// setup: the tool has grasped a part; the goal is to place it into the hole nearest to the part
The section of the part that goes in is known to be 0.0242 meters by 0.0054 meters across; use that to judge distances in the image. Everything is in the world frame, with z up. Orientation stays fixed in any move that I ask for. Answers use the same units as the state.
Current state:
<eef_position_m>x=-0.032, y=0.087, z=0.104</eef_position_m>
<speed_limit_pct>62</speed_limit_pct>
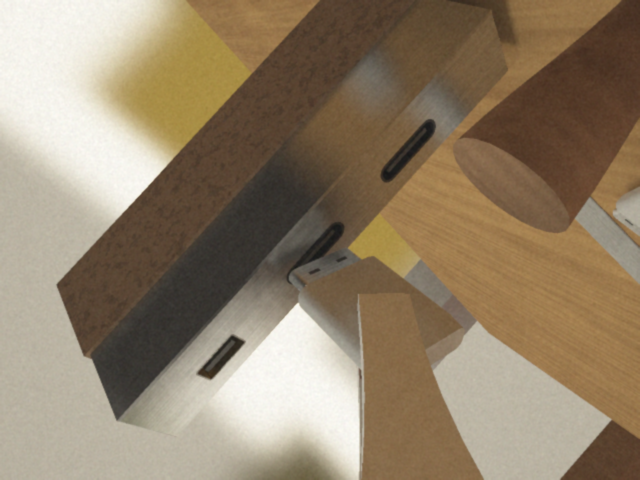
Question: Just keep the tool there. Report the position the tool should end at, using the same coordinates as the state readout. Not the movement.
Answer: x=-0.032, y=0.087, z=0.104
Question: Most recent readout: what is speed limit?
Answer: 62%
